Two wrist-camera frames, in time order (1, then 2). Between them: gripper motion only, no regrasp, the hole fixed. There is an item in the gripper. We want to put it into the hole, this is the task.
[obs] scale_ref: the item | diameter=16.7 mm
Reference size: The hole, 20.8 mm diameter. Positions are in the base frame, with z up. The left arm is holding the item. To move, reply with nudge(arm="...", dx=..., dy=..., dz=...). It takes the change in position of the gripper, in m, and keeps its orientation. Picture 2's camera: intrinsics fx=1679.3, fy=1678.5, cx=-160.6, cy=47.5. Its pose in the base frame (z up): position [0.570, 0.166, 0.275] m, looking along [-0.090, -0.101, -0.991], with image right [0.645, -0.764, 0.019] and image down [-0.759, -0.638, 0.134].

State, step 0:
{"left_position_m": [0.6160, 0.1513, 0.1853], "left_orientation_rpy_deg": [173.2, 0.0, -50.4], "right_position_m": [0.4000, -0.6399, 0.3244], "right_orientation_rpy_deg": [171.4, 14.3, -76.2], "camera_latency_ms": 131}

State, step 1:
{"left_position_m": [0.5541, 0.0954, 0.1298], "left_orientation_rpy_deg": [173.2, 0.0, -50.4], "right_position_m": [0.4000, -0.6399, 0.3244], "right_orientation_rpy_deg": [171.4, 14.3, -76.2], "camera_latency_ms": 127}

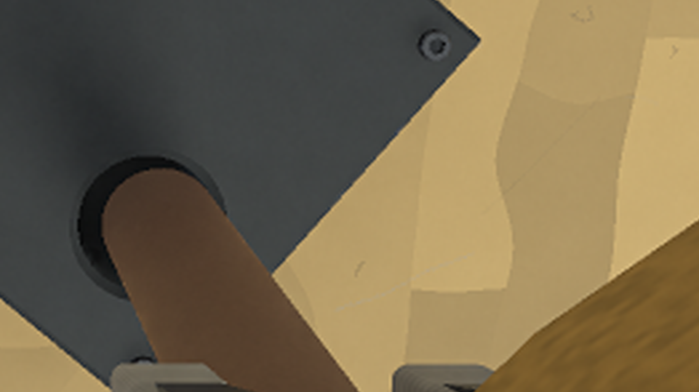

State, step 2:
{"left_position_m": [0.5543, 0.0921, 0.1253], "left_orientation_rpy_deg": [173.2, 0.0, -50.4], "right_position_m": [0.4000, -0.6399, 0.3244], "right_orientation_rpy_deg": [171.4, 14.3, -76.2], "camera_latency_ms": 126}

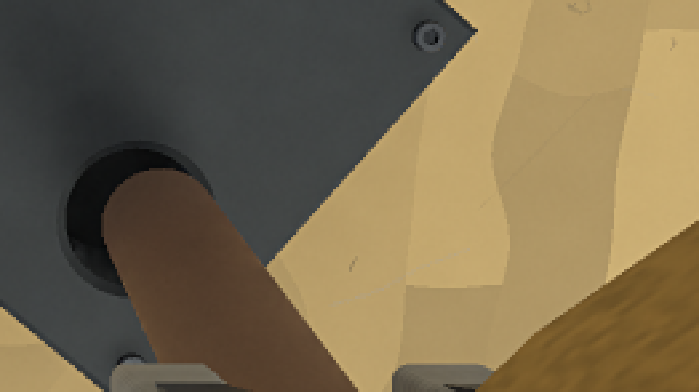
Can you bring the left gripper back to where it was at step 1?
nudge(arm="left", dx=-0.0002, dy=0.0033, dz=0.0045)
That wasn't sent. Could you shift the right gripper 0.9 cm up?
nudge(arm="right", dx=0.0000, dy=0.0000, dz=0.0090)
